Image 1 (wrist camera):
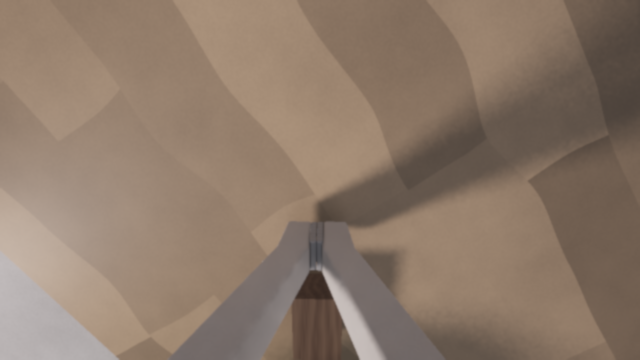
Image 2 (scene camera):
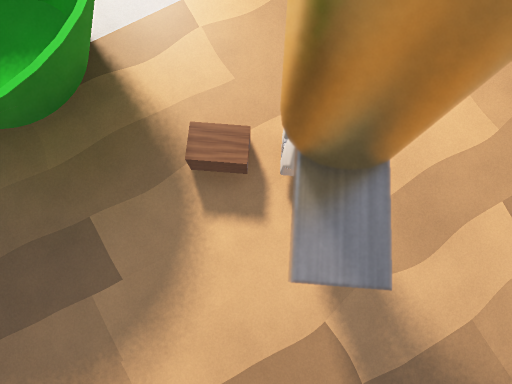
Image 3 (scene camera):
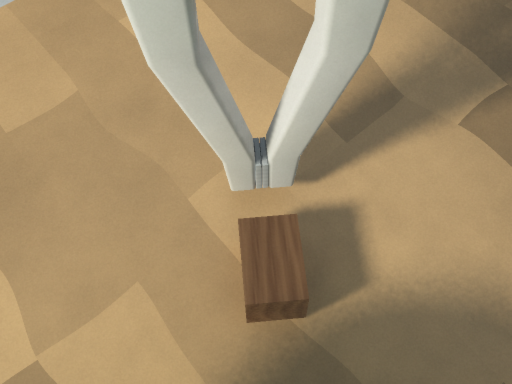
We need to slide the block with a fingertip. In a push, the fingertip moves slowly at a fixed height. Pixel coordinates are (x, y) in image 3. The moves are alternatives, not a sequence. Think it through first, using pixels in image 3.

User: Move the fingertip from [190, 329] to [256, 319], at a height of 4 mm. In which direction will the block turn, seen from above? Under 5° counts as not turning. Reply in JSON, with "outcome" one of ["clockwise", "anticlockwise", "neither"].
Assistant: Center of mass: [271, 268]
Looking along the push, its line passes 15 mm right of the center of mass.
Pushing on the right turns it counterclockwise.
Answer: {"outcome": "anticlockwise"}

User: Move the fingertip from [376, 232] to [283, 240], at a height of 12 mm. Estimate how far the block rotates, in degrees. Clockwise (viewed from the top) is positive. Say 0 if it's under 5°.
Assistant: Center of mass: [271, 268]
Looking along the push, its line passes 8 mm right of the center of mass.
Pushing on the right turns it counterclockwise.
Answer: -36
